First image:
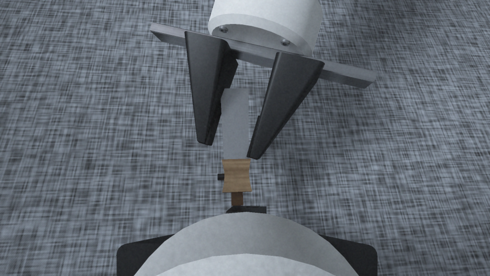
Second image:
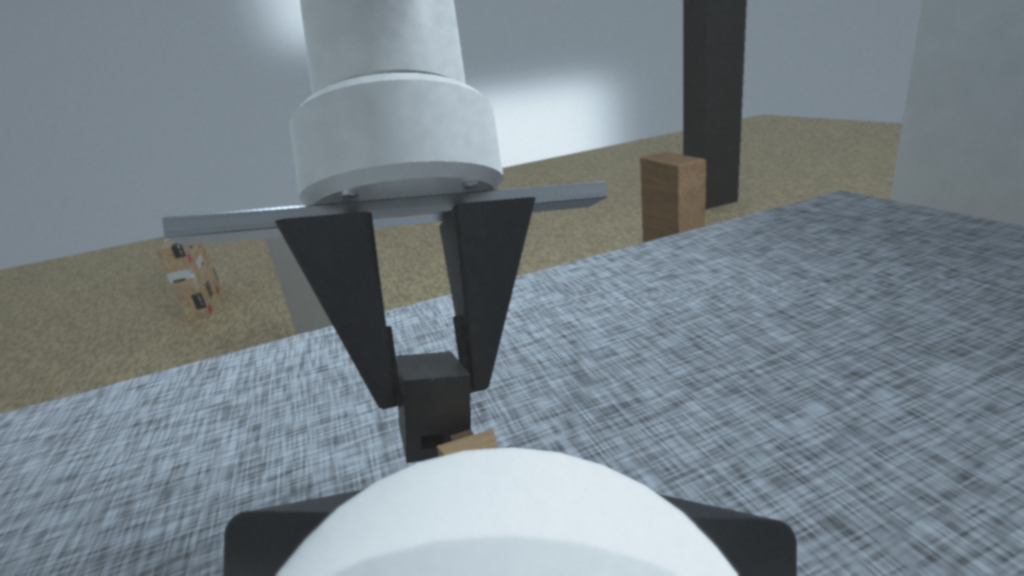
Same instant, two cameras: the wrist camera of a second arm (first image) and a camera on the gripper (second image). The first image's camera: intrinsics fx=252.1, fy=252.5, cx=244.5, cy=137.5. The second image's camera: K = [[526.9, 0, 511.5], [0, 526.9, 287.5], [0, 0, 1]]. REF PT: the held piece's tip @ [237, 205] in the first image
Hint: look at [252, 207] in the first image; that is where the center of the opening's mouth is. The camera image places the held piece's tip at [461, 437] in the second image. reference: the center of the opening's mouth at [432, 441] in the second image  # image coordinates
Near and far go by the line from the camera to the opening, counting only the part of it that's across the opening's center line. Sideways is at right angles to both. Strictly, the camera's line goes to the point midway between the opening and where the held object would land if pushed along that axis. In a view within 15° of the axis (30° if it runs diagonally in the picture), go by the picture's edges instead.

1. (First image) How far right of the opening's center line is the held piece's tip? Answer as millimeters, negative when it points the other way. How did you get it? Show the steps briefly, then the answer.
Leading end at [237, 205], opening at [252, 207]
Gap along the axis ≈ 0.7 mm
Pushed straight in, it lands at [237, 206]
Its miss has a component of 15.2 px left
Scale that way ≈ 1.79 px/mm
Offset = 15.2 / 1.79 = 8.5 mm
=> -8.5
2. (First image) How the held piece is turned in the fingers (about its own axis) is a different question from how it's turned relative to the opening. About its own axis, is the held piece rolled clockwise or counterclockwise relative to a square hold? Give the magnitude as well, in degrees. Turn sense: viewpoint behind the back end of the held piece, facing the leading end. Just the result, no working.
counterclockwise, 10°
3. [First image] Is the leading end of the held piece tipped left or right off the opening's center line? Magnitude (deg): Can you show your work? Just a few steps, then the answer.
Leading end at [237, 205]
50 mm back along its center line: [235, 120]
If it were straight, that would be at [239, 118]
The difference has a component of 4.3 px left
At about 1.67 px/mm, that's 4.3 / 1.67 = 2.6 mm
Its back end leans asin(2.6 / 50) = 3° that way, so its leading end points right
=> right, 3°
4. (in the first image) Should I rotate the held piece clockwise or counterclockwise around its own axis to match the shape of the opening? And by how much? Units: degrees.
clockwise, 10°
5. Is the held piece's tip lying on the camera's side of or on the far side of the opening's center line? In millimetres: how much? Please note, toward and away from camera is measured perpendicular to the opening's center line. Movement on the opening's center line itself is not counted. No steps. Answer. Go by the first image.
far side, 0.4 mm
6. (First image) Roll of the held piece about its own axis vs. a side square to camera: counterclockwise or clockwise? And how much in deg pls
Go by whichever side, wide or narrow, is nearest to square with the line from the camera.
Can't tell exactly from this view: somewhere between 6° clockwise and 34° counterclockwise. A closer look or another angle would help.
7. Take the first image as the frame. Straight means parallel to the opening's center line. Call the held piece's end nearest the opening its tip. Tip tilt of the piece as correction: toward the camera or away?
As correction, the tip should be tilted 6° away from the camera.
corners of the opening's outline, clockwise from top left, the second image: [420, 436], [444, 433], [444, 446], [421, 449]
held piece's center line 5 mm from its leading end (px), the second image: [465, 445]
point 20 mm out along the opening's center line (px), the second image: [442, 469]
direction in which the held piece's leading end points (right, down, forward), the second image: [-0.33, -0.18, 0.93]
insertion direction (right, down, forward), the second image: [-0.27, -0.09, 0.96]
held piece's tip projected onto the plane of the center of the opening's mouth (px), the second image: [461, 437]
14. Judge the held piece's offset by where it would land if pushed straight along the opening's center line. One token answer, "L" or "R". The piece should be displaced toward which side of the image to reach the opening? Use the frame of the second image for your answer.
L
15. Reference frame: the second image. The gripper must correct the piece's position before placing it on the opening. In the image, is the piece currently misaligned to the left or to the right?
To the right
